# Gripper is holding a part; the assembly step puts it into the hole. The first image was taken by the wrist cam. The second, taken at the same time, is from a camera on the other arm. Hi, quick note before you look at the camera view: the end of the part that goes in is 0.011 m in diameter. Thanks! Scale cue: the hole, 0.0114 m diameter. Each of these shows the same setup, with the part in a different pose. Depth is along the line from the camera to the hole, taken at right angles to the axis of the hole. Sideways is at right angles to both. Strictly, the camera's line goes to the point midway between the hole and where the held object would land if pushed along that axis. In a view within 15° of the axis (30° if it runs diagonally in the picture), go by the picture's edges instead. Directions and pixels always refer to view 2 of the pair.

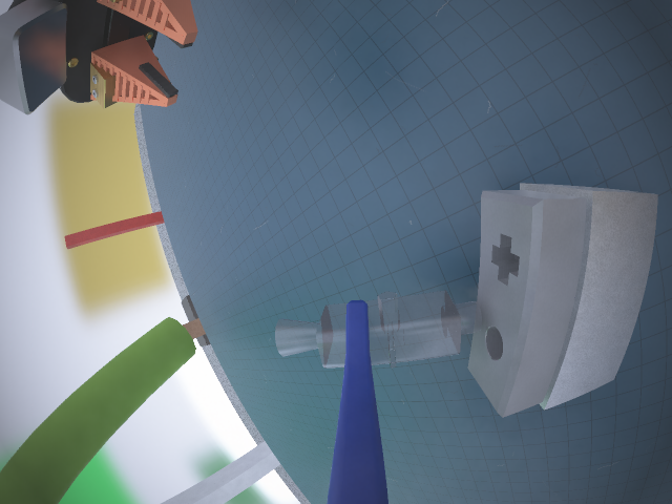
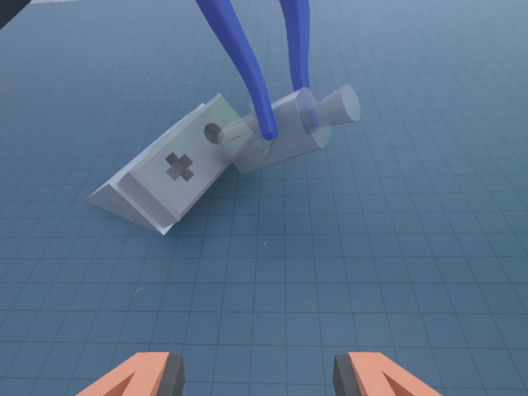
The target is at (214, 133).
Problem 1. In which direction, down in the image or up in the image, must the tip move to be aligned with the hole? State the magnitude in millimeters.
up, 11.4 mm

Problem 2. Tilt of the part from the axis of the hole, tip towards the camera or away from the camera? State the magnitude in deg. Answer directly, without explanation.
towards, 6°

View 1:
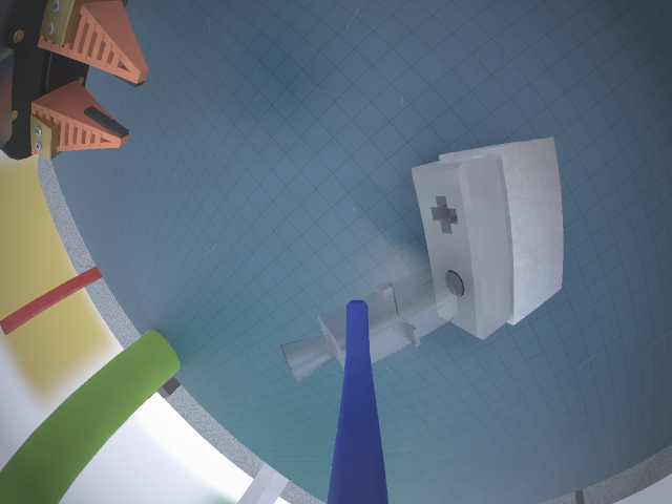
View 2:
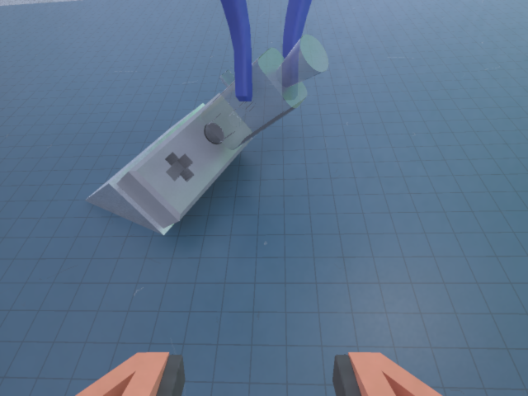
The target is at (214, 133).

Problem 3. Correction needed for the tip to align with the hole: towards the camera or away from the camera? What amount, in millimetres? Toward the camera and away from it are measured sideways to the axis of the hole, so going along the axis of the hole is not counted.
0.0 mm

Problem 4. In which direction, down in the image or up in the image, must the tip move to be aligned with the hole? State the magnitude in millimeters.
0.0 mm

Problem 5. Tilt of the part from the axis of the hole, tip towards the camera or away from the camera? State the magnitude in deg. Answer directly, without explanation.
0°

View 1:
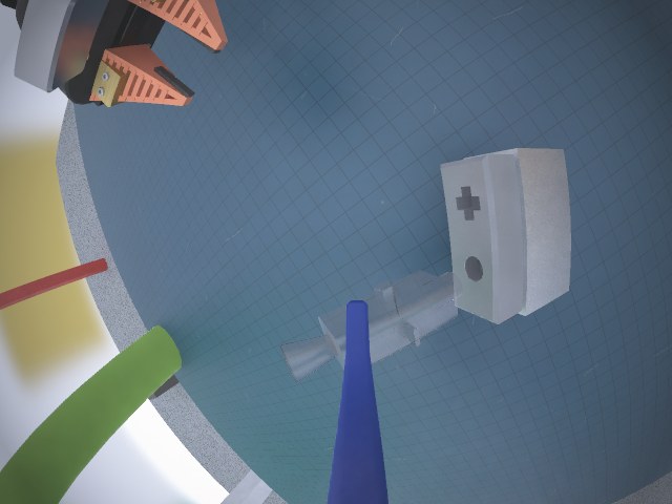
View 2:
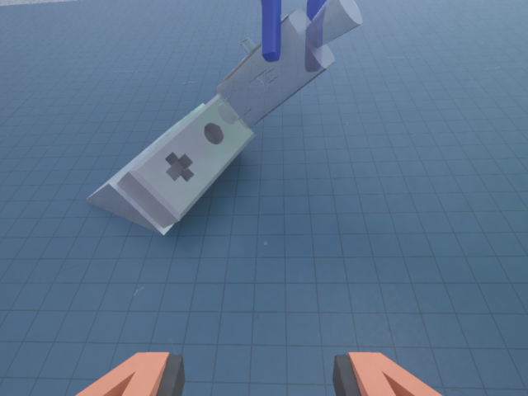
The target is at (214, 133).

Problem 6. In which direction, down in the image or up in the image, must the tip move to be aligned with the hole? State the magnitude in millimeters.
down, 3.2 mm

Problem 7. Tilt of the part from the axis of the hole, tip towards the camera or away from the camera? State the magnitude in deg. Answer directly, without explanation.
towards, 7°

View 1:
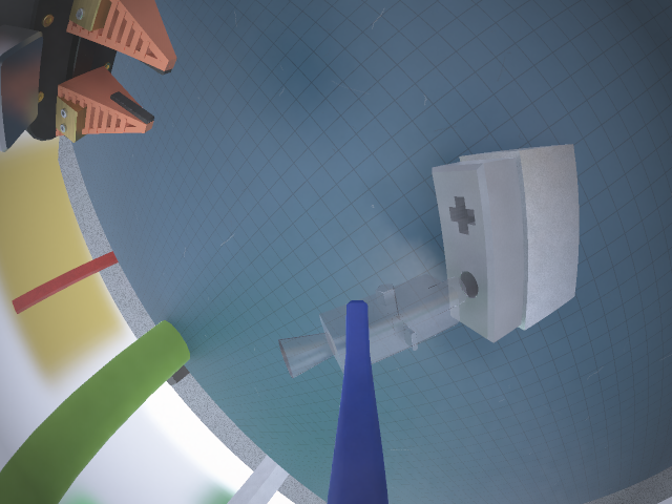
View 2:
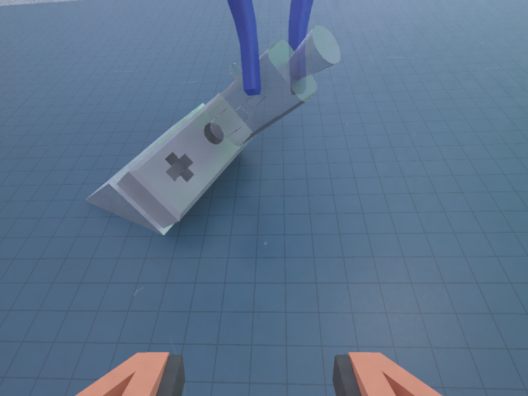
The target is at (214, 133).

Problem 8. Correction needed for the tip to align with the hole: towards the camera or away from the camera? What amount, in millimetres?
0.0 mm

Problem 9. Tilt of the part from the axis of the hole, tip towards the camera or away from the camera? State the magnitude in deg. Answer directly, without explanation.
0°
